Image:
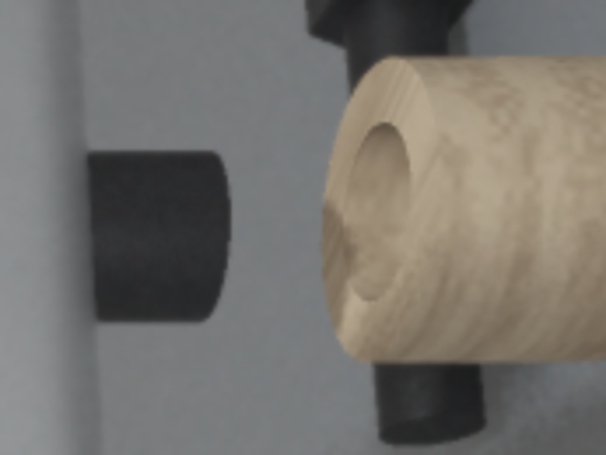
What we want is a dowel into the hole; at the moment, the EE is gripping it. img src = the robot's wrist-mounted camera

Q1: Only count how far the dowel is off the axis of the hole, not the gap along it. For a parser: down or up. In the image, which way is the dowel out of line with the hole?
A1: down

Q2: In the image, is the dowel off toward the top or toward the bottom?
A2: Bottom
